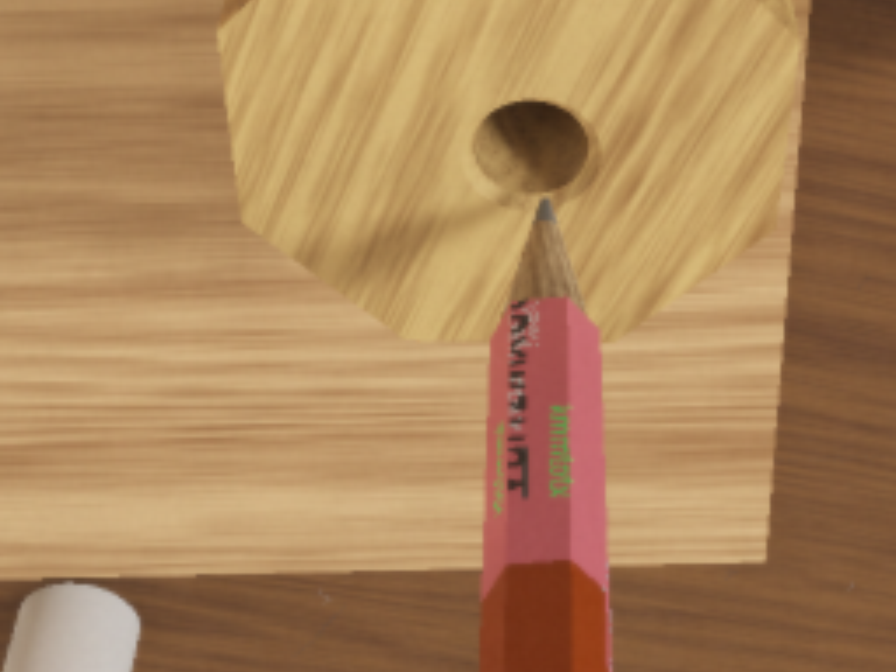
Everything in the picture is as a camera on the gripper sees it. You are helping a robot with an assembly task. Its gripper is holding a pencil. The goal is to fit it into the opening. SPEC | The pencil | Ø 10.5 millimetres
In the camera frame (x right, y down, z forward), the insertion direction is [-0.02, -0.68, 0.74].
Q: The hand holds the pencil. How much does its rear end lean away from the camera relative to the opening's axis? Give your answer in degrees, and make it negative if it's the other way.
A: 0

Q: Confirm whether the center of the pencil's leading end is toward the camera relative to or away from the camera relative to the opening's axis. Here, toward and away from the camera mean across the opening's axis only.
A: away

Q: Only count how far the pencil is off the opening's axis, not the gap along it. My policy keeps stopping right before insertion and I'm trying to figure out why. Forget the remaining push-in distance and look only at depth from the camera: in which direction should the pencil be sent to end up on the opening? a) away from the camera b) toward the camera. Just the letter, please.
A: b
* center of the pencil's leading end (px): (545, 200)
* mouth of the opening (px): (530, 155)
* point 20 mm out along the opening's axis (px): (529, 283)
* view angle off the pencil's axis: 38°
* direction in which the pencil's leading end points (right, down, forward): [-0.02, -0.68, 0.74]
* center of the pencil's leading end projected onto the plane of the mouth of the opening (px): (545, 188)
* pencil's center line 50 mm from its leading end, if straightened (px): (544, 577)
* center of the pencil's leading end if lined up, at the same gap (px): (530, 167)
